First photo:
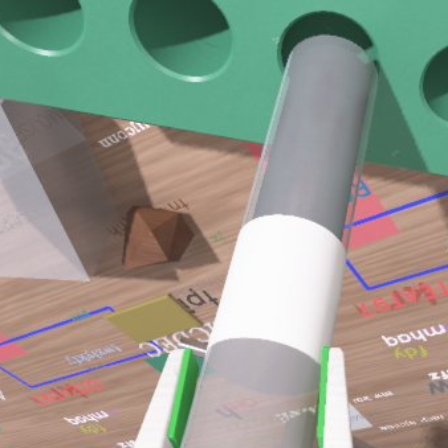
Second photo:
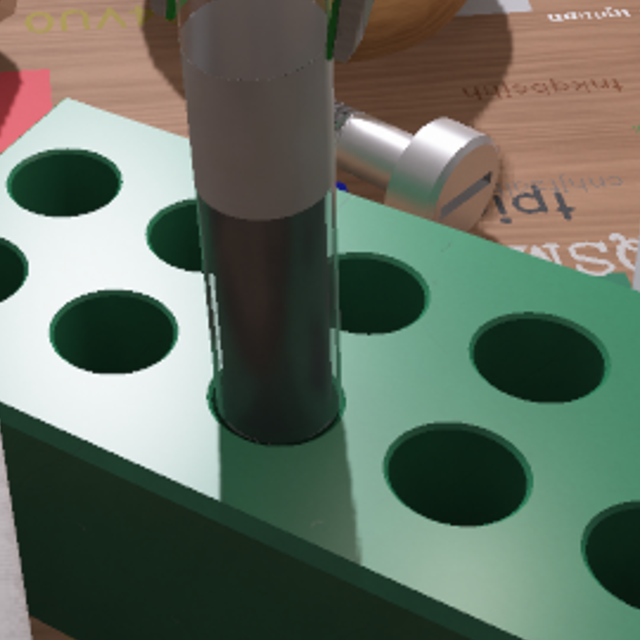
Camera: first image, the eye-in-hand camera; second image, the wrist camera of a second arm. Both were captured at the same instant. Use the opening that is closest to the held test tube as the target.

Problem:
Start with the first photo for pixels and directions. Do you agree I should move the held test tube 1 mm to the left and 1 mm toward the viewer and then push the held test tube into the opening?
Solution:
No. Swing the held test tube's rear end 6.9 degrees toward the viewer, pivoting on its tip. Then make that move, and guide it straight in.
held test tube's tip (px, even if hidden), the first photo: [333, 72]
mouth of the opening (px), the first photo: [328, 61]
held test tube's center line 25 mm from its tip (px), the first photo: [310, 172]
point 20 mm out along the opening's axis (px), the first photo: [314, 129]
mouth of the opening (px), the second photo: [275, 397]
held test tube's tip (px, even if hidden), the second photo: [278, 400]
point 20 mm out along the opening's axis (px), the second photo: [281, 286]
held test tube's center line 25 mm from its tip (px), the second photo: [270, 270]
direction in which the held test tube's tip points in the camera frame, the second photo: [0.18, 0.71, 0.68]
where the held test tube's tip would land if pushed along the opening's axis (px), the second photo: [278, 406]
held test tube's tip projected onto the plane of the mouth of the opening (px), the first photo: [334, 69]
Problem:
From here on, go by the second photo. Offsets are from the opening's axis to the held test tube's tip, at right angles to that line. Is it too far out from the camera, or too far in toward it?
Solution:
Too far in toward the camera, 2 mm.
